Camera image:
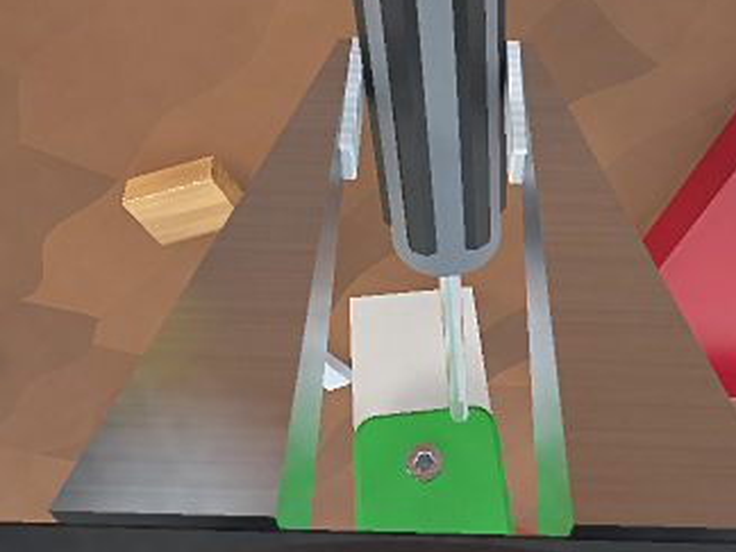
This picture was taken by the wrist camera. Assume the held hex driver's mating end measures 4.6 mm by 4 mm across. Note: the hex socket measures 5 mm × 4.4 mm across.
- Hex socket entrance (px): (424, 461)
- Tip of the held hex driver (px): (459, 415)
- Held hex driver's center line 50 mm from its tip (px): (450, 291)
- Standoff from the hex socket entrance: 30.0 mm
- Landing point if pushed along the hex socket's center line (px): (457, 462)

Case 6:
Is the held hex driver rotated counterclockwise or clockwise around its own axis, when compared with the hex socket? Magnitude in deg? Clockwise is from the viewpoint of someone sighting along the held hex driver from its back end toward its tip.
Can't tell exactly from this view: somewhere between 14 degrees clockwise and 18 degrees counterclockwise. I'd look again from closer, or from another side.

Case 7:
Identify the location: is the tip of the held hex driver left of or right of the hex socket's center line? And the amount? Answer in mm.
Right, 9.1 mm
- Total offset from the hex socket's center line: 9.1 mm
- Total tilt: 7 degrees
